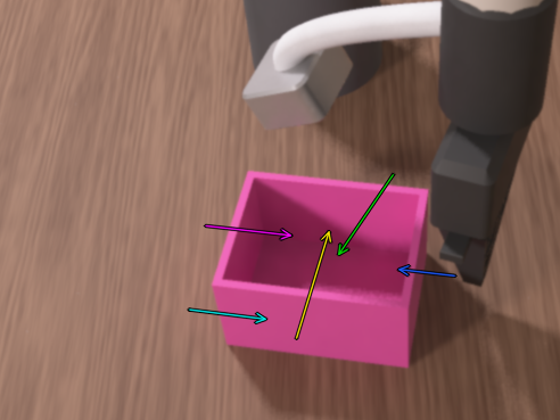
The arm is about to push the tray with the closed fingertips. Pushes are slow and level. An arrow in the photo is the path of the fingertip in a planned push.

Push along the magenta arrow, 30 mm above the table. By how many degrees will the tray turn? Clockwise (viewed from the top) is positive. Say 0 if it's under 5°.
14
